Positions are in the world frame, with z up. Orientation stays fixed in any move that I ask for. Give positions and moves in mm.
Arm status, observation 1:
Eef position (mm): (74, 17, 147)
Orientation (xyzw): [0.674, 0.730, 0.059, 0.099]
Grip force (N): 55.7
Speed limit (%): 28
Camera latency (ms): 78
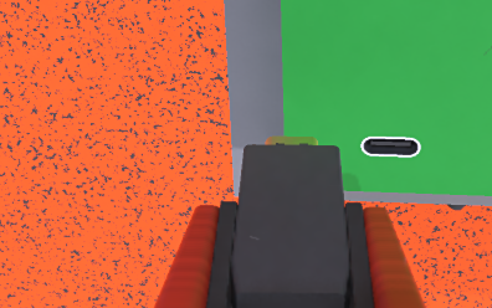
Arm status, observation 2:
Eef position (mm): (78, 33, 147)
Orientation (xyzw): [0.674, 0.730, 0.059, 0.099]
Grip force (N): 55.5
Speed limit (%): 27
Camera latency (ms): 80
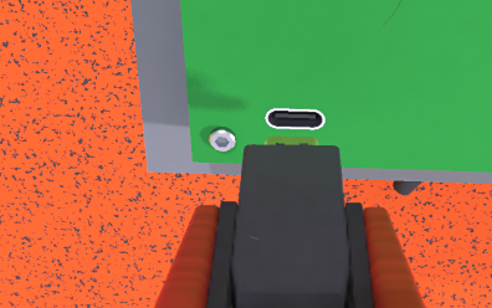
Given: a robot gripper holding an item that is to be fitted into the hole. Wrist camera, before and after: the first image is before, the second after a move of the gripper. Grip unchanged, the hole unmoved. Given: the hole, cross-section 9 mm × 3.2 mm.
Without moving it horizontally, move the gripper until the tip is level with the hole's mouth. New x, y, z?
(78, 33, 139)

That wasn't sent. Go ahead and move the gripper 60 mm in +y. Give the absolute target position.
(78, 93, 147)

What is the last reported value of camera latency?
80 ms
